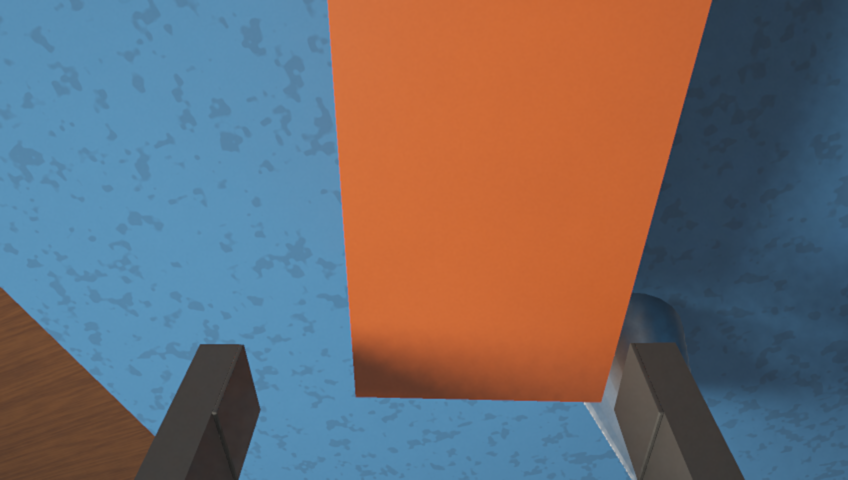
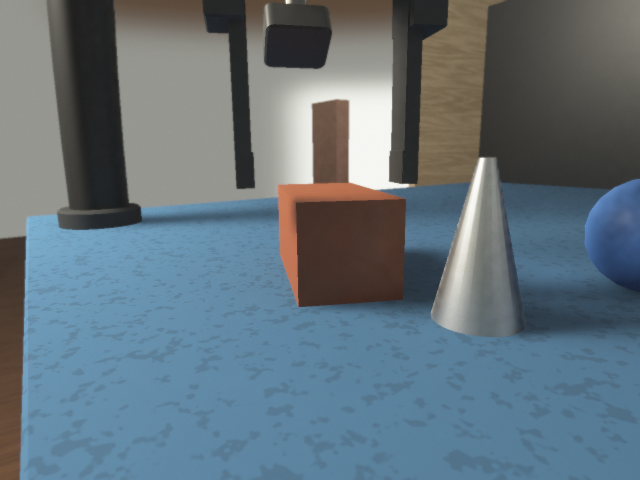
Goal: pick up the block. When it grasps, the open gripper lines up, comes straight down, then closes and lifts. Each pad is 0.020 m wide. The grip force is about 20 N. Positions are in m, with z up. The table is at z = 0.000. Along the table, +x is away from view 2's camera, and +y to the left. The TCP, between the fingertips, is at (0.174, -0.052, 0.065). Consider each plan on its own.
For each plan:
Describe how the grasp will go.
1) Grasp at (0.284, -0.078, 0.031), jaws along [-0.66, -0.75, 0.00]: It slips out as the fingers close.
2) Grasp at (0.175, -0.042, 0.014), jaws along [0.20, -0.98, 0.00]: A finger hits the block on the way in.
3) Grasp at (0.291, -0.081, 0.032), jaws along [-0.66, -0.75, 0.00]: A finger catches its edge, and pushes it aside.
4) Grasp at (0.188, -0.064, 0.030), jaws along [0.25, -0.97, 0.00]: It's held firmly, and lifts cleanly.
